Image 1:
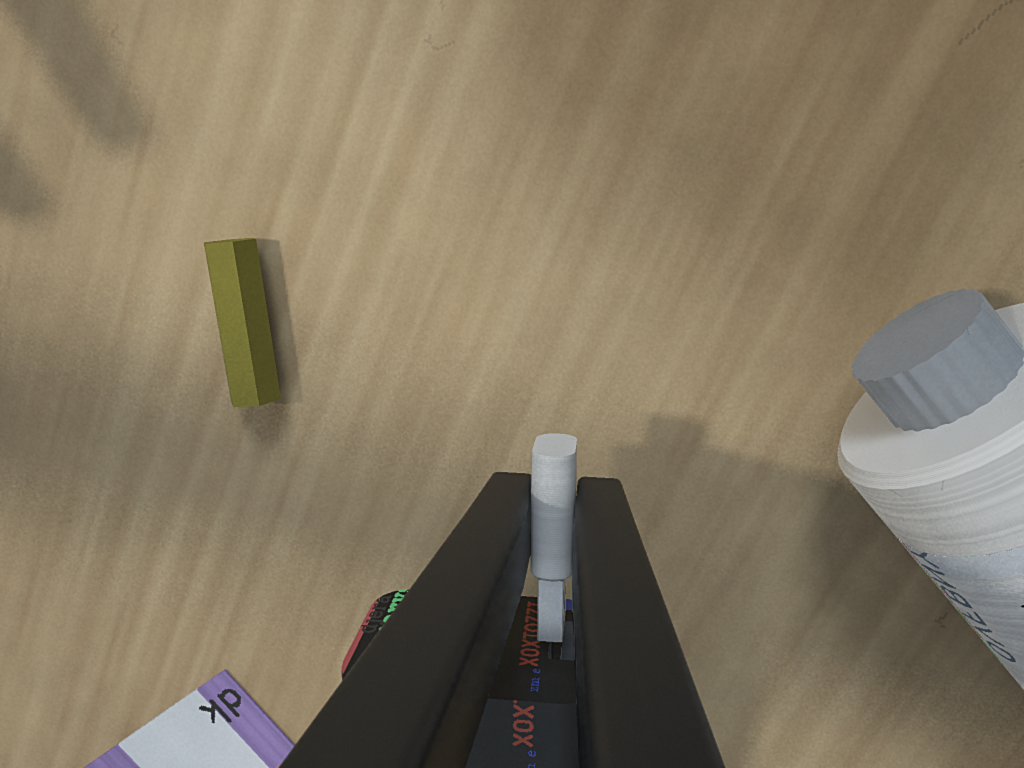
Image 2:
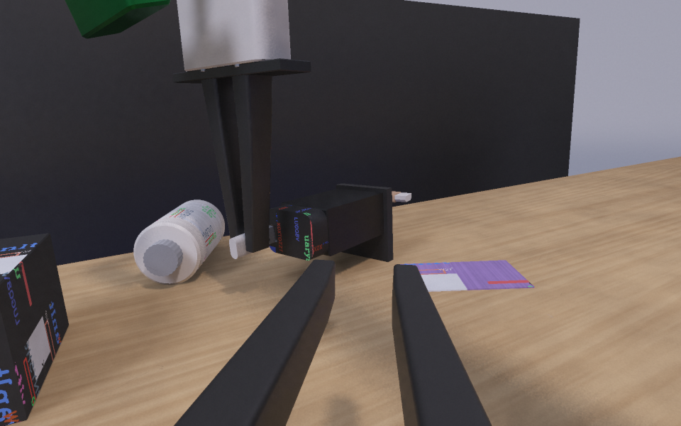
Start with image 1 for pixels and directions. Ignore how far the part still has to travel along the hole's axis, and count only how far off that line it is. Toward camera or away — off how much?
1 mm toward the camera.

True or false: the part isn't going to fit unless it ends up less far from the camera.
False

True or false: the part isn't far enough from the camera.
True

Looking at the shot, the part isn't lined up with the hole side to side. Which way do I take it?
Right

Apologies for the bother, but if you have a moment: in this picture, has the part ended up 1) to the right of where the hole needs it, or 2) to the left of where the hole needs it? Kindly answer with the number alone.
2

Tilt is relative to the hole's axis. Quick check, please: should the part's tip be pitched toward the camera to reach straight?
No
